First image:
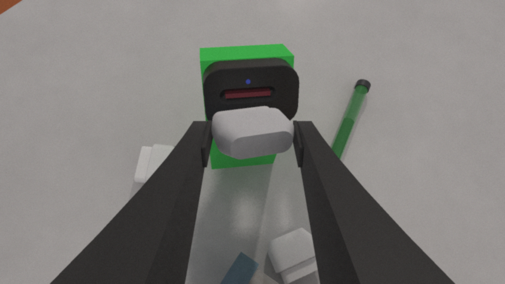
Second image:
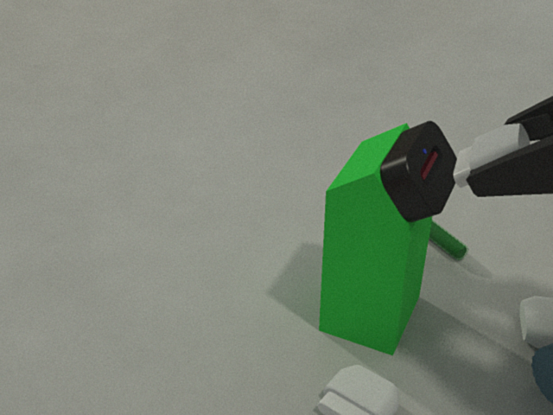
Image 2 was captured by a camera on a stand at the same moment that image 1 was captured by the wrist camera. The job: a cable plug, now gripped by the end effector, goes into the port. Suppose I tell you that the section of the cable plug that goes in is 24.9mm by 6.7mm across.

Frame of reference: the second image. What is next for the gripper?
Swing the cable plug's rear end 4° toward the bottom of the picture and 8° nearer to the camera, pivoting on its leading end. Shift the cable plug 5 mm toward the top of the picture and 2 mm further from the camera. Then push it straight in.
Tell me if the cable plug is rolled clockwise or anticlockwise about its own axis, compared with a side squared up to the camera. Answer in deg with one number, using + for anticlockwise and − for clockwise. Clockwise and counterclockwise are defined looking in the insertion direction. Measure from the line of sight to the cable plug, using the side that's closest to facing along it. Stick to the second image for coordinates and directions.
21
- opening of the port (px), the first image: (248, 95)
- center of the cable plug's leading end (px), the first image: (242, 116)
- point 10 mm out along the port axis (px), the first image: (251, 104)
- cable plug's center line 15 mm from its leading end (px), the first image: (253, 131)
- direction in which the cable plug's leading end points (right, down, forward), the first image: [-0.29, -0.46, 0.84]
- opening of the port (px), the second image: (431, 164)
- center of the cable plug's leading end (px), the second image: (460, 169)
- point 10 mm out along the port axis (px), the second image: (453, 156)
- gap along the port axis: 12 mm
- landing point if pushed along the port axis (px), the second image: (434, 178)
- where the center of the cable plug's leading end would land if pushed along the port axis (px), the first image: (239, 105)
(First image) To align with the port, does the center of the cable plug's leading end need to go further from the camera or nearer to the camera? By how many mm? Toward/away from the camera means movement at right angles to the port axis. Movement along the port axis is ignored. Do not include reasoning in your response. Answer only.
3 mm nearer
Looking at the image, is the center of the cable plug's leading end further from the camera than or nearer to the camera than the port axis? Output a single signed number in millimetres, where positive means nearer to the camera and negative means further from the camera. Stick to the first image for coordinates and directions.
-3
